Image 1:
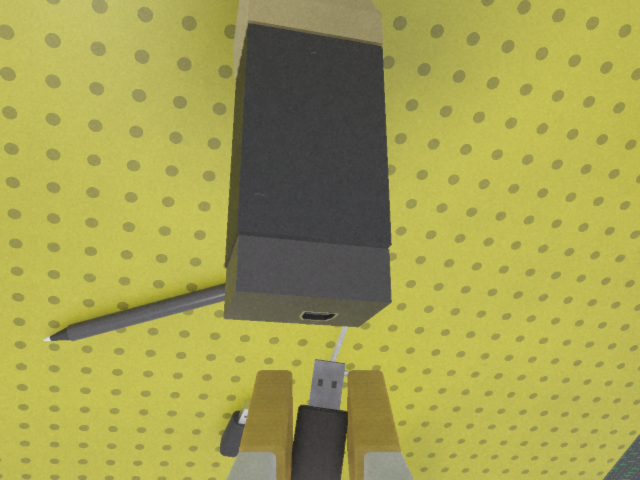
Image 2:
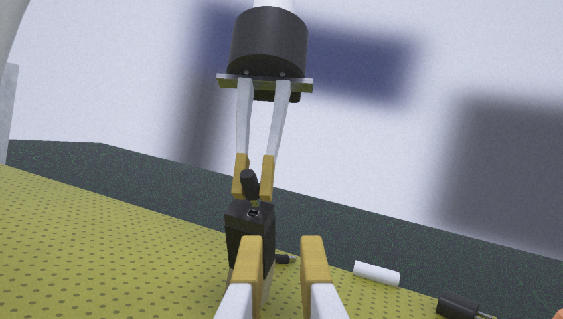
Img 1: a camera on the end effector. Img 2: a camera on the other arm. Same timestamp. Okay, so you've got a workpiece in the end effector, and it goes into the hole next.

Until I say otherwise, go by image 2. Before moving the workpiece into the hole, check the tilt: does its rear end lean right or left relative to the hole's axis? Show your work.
Tip at (256, 204)
30 mm back along its center line: (249, 181)
If it were straight, that would be at (255, 177)
The difference has a component of 5.9 px left
At about 1.2 px/mm, that's 5.9 / 1.2 = 4.9 mm
Its rear end leans asin(4.9 / 30) = 9° that way, so its tip points right
Answer: left
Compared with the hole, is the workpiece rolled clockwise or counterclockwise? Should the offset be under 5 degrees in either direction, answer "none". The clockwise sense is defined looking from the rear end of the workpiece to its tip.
counterclockwise
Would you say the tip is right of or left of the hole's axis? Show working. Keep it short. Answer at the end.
Tip at (256, 204), hole at (252, 213)
Gap along the axis ≈ 12.2 mm
Pushed straight in, it lands at (256, 213)
Its miss has a component of 3.6 px right
Scale that way ≈ 1.1 px/mm
Offset = 3.6 / 1.1 = 3.3 mm
Answer: right
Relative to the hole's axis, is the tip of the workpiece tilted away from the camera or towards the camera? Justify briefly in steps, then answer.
If it were straight, the workpiece would be seen about 47° from end-on
It's seen about 40° from end-on
Its rear end leans 47 - 40 = 7° towards the camera, so its tip points away from the camera
Answer: away
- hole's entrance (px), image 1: (317, 316)
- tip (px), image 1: (330, 361)
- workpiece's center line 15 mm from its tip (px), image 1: (322, 420)
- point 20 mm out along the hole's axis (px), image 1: (317, 391)
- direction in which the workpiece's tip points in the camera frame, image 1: [0.14, -0.97, 0.21]
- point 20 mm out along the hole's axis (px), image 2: (252, 197)
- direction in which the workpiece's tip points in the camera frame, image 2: [0.14, 0.70, 0.70]
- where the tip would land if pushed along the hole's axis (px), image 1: (329, 316)
